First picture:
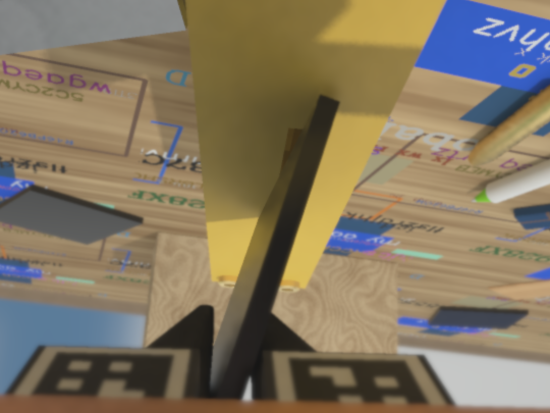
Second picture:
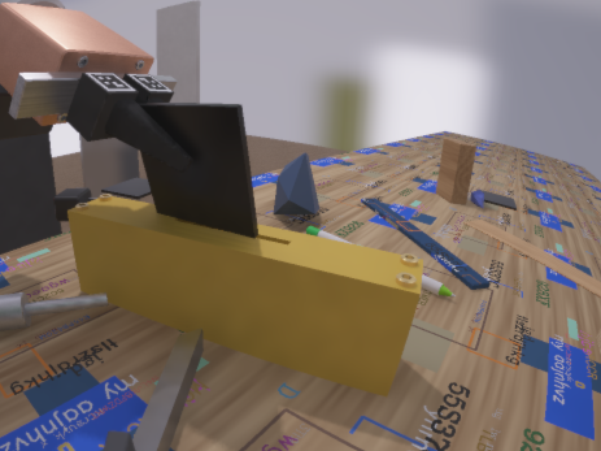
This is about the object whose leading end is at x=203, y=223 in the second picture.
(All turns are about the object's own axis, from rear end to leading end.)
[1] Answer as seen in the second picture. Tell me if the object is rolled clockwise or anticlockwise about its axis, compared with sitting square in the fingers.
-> Clockwise

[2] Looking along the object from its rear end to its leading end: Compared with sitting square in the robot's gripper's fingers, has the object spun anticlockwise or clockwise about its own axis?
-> Clockwise

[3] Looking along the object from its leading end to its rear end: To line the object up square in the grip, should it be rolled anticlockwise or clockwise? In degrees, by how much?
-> Clockwise, 7 degrees

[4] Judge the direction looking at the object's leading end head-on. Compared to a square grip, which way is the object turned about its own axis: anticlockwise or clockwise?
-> Anticlockwise
